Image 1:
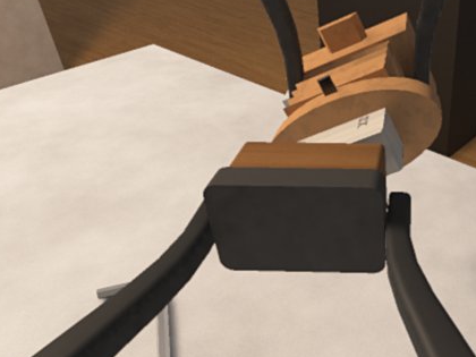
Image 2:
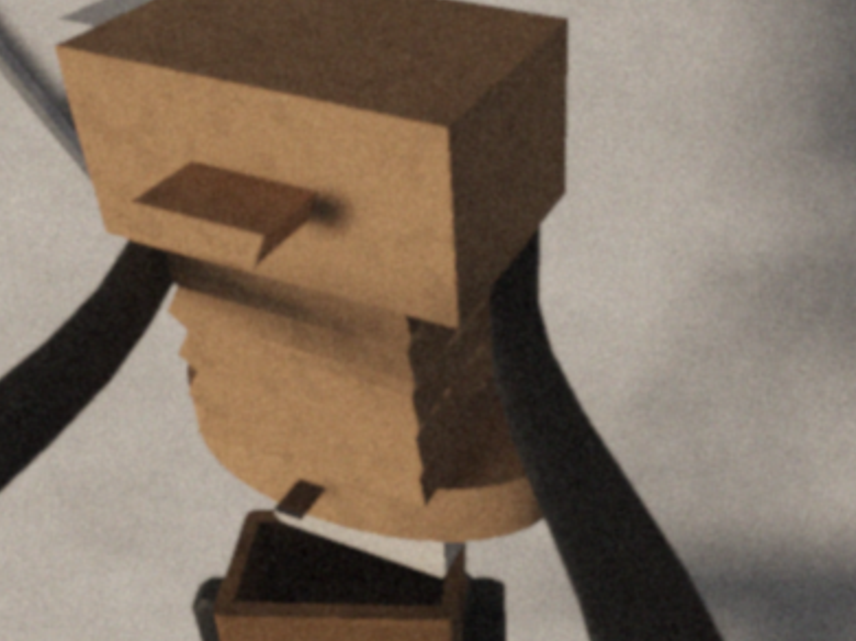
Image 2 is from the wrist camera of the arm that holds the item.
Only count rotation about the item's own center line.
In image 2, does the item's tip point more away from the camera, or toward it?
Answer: away

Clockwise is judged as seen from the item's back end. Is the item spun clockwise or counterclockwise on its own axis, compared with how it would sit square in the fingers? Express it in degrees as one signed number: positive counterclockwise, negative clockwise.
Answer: -22

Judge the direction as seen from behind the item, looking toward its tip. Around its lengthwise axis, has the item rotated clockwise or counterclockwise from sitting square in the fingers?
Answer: clockwise
